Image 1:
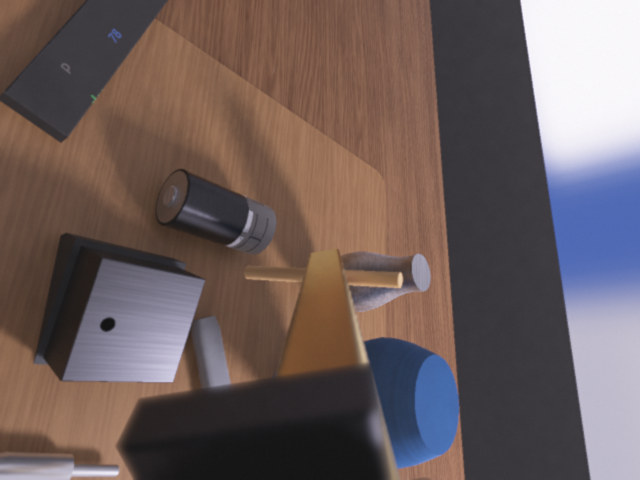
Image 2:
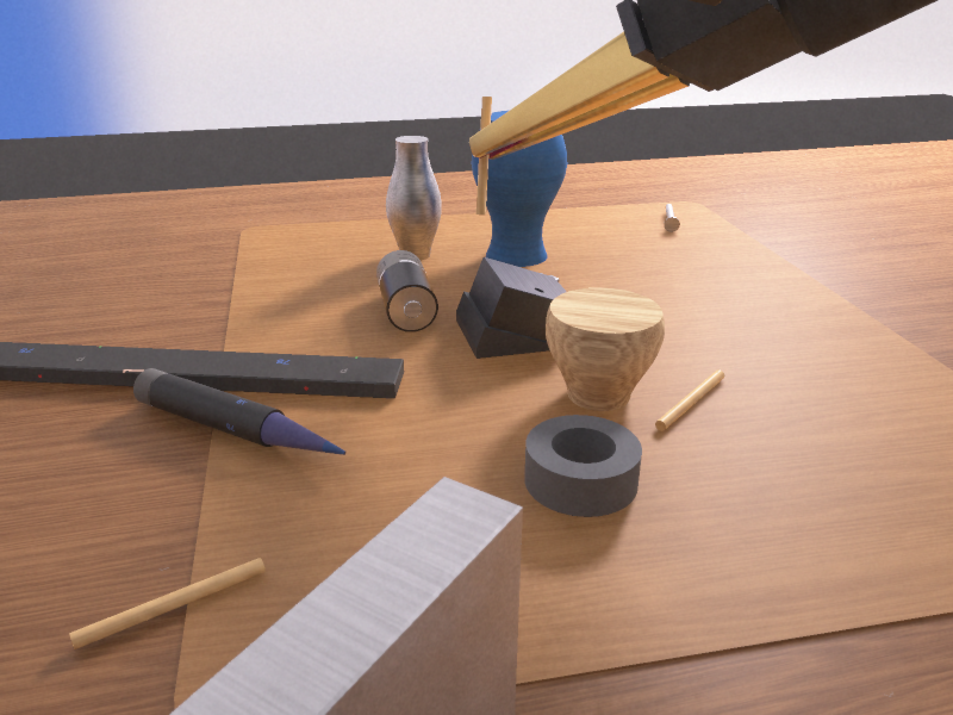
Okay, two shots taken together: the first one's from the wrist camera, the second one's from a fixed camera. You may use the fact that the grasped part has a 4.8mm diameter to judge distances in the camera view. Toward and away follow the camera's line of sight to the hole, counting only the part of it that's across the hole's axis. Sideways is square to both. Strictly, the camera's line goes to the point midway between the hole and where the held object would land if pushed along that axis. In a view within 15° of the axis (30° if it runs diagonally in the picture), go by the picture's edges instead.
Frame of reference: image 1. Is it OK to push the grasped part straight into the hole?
No. Tilt the grasped part's tail end 17.1° toward the bottom of the picture and 12.4° toward the viewer, pivoting on its tip. Shift the grasped part 0.0375 m toward the bottom of the picture and 0.0248 m toward the viewer. Then guide it straight in.
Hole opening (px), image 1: (107, 324)
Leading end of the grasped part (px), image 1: (248, 272)
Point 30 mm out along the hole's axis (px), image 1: (146, 356)
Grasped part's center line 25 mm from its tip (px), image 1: (309, 275)
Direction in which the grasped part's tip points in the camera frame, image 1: [-0.90, -0.01, 0.44]
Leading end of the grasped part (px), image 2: (480, 214)
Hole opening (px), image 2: (539, 290)
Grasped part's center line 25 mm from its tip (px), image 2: (483, 162)
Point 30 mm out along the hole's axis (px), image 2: (563, 232)
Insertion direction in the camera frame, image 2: [-0.35, 0.87, 0.35]
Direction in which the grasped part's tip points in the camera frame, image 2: [-0.05, 0.98, 0.17]
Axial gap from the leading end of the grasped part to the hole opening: 0.0190 m
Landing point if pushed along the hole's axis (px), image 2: (467, 250)
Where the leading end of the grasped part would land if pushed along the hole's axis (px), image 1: (219, 261)
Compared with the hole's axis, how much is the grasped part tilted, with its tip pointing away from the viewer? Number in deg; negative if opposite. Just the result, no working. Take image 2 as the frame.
-10.5
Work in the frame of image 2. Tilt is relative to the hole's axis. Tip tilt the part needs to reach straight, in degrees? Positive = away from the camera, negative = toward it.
+10.5°
